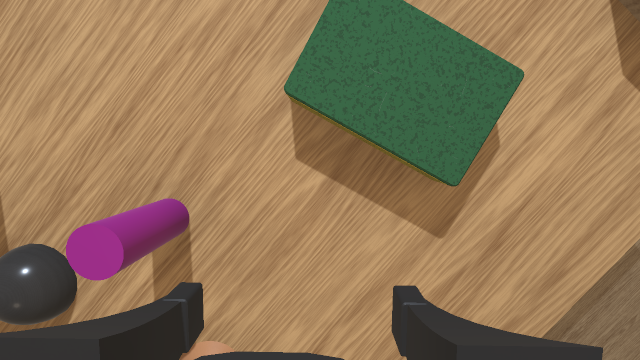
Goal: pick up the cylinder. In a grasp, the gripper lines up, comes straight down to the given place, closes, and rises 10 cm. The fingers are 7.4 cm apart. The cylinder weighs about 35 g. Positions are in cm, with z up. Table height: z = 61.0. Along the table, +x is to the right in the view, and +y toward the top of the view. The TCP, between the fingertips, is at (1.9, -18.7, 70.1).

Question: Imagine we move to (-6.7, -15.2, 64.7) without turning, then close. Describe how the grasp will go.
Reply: A finger catches its edge, and pushes it aside.

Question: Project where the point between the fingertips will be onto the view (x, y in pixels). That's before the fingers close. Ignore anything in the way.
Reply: (149, 197)

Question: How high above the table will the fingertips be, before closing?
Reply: 3.7 cm

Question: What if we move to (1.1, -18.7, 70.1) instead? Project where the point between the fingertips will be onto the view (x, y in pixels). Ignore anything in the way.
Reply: (277, 307)

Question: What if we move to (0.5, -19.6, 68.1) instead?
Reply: (269, 305)

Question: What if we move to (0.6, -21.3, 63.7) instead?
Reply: (284, 294)
